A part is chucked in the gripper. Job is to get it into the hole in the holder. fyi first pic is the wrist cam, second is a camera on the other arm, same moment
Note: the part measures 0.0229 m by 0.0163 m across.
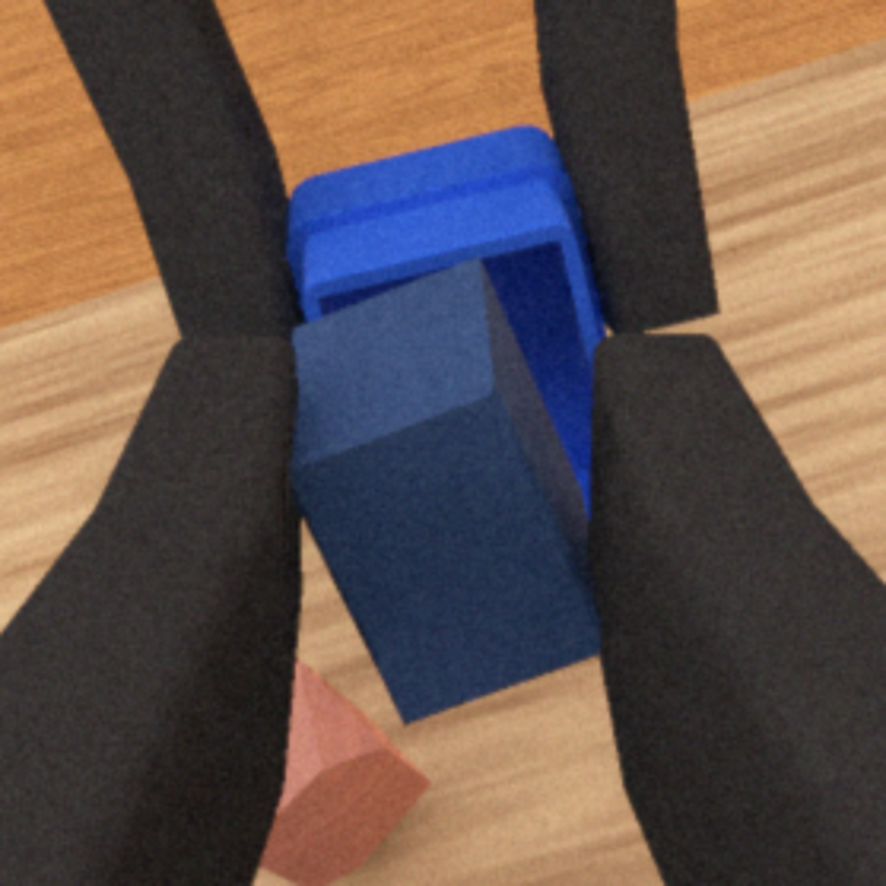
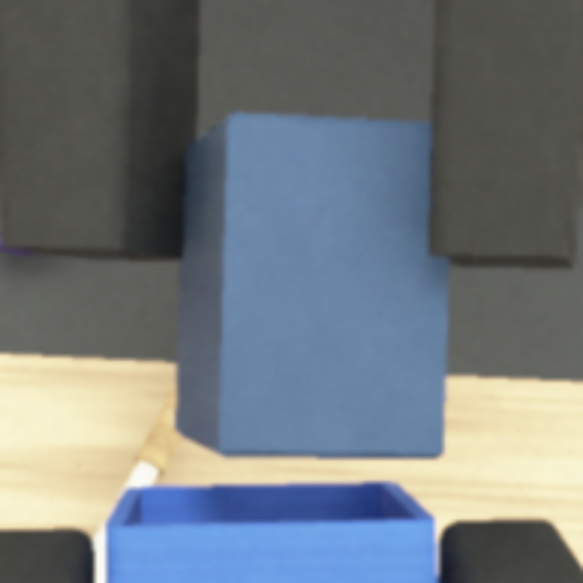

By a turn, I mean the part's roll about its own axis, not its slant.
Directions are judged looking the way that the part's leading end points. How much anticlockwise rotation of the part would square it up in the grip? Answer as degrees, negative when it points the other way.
-22.5
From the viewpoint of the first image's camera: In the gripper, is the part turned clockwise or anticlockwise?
anticlockwise
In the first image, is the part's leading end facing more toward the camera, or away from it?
away
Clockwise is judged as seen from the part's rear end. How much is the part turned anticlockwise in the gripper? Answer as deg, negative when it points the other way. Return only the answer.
+22.5
